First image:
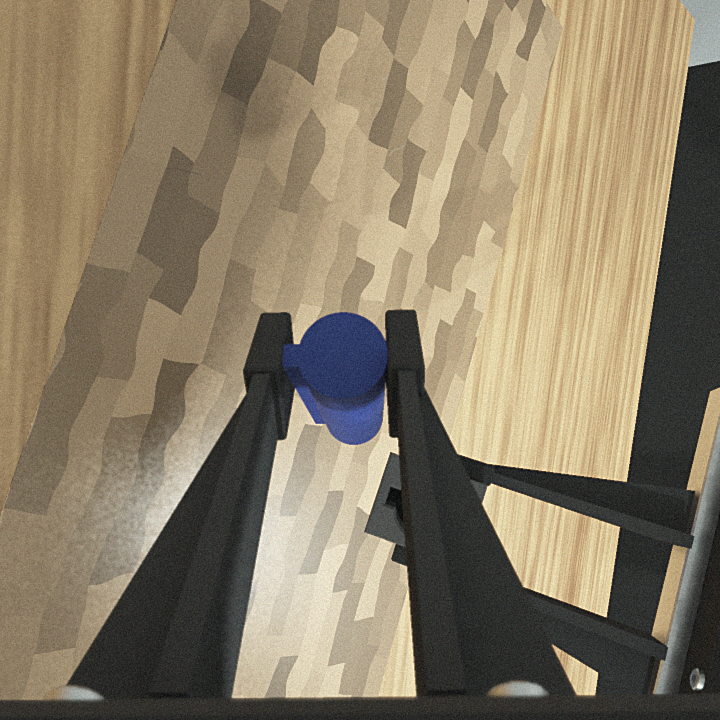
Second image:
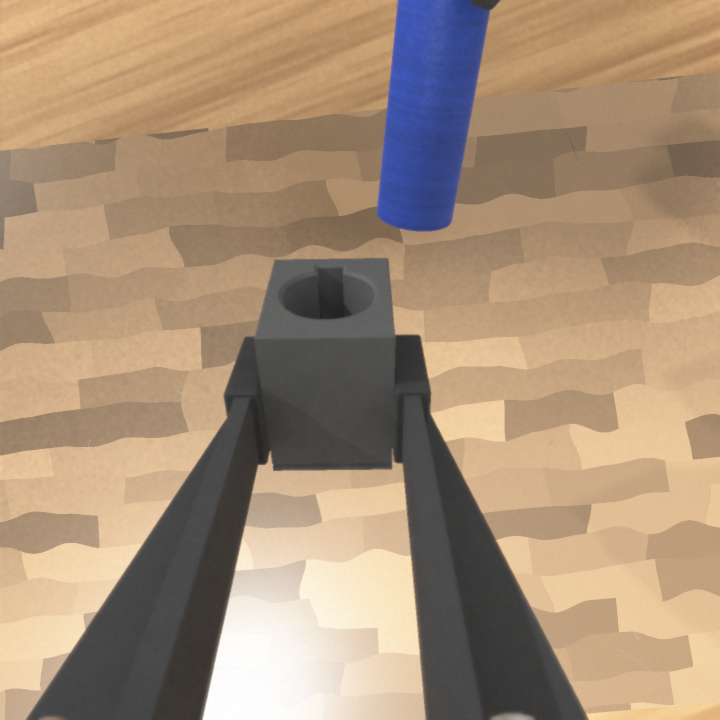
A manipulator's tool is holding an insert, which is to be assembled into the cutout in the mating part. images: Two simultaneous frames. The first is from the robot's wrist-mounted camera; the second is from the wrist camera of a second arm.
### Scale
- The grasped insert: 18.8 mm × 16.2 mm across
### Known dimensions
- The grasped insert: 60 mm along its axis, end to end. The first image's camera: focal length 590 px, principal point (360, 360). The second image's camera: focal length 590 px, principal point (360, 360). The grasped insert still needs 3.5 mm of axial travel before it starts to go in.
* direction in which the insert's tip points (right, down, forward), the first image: [0.02, 0.27, 0.96]

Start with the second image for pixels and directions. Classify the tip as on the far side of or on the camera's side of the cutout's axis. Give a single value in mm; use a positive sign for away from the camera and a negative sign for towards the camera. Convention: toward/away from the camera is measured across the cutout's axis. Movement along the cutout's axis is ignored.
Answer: 26.9

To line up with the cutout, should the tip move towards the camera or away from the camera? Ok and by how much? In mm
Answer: 26.9 mm towards
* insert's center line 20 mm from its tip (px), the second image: (428, 117)
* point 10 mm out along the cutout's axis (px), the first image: (427, 510)
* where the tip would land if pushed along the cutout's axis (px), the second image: (413, 230)
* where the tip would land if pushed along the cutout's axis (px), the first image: (355, 417)
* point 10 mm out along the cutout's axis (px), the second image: (325, 241)
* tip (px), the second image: (414, 215)
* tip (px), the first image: (354, 415)

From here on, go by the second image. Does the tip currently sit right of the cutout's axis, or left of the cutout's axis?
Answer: right

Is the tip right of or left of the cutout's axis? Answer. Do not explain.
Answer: right
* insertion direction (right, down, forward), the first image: [0.07, 0.19, 0.98]
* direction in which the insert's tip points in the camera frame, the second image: [-0.08, 0.80, 0.60]
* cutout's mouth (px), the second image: (328, 292)
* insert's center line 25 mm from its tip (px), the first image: (350, 396)

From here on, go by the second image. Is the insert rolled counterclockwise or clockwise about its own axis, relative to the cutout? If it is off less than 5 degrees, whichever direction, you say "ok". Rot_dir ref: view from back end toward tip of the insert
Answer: counterclockwise

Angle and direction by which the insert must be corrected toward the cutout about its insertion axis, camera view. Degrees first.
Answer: 20° clockwise
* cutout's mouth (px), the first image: (426, 508)

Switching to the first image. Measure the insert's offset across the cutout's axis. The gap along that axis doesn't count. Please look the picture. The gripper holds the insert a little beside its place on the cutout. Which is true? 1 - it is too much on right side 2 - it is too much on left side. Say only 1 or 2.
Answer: 2

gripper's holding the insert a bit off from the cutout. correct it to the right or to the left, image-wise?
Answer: to the right

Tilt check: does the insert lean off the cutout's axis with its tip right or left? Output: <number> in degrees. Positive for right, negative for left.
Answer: -2

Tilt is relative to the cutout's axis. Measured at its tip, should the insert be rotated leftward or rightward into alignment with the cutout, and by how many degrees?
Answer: Rightward, 2°

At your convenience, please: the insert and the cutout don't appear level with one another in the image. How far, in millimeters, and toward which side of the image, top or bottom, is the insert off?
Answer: Toward the top, 25.1 mm

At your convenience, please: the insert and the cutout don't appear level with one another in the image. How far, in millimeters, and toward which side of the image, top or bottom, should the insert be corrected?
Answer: Toward the bottom, 25.1 mm

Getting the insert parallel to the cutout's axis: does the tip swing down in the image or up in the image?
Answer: up

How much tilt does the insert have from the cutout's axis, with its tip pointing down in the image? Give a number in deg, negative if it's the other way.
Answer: 5
